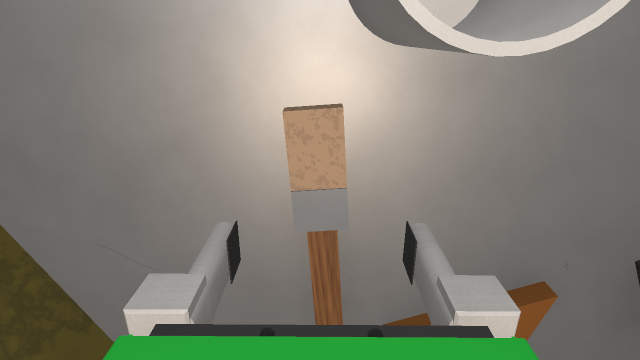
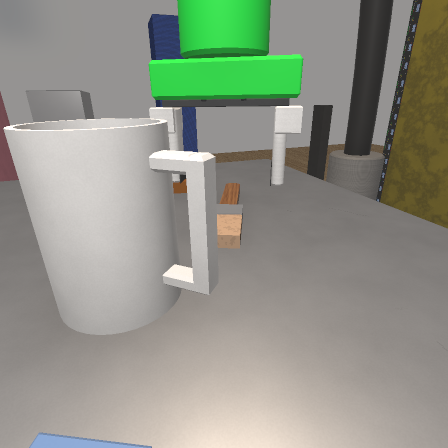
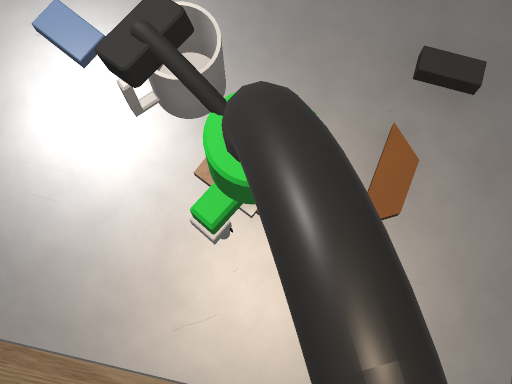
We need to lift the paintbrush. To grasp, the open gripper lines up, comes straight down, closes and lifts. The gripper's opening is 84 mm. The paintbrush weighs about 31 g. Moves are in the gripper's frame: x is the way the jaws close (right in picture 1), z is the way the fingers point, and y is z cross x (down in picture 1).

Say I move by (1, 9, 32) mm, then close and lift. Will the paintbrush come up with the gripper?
Yes

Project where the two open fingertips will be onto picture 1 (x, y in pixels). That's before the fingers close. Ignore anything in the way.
(253, 225) and (393, 226)

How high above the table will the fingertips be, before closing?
8 mm

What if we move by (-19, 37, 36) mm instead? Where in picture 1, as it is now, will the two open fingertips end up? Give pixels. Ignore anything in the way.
(225, 260) and (357, 261)

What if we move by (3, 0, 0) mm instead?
(245, 240) and (410, 241)
